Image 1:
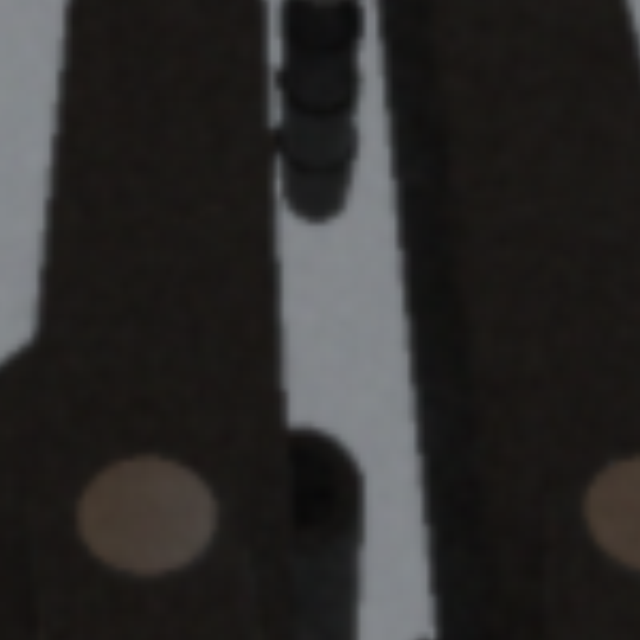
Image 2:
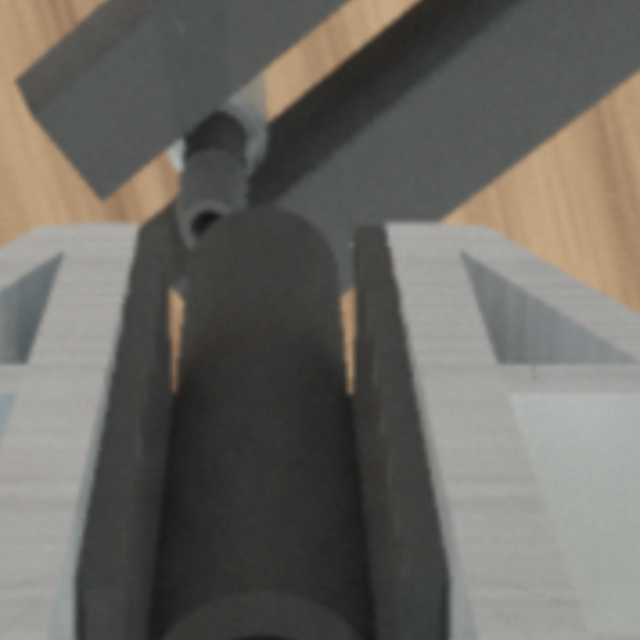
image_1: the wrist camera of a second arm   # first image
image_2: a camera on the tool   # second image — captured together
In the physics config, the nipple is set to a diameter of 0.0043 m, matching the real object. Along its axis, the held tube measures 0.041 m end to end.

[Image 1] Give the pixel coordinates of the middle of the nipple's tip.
[315, 194]
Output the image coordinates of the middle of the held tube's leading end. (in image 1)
[295, 487]
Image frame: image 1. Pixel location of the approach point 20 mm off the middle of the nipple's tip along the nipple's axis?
[307, 410]
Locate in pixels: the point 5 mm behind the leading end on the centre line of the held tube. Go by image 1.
[294, 536]
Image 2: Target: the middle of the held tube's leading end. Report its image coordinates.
[262, 277]
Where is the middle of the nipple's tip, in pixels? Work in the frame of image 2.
[209, 227]
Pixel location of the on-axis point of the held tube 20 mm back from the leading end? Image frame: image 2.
[262, 435]
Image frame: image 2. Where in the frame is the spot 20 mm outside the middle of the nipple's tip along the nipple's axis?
[199, 347]
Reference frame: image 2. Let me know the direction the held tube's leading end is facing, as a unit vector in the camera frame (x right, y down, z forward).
[0.00, -0.15, 0.99]
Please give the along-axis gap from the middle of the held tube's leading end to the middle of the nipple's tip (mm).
20 mm
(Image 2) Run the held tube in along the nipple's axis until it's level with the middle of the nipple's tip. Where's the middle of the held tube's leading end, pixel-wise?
[262, 170]
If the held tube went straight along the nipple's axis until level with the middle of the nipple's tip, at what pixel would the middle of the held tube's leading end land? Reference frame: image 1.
[302, 275]
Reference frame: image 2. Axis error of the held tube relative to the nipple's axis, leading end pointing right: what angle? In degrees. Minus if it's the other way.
0.0
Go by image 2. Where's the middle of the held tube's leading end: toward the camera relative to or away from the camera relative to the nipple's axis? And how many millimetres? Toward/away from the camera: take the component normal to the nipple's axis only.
toward, 4 mm
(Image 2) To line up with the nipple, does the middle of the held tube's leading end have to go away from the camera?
yes
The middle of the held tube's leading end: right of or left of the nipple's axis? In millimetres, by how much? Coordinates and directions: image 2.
right, 3 mm
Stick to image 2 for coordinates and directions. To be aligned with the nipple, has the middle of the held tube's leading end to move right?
no
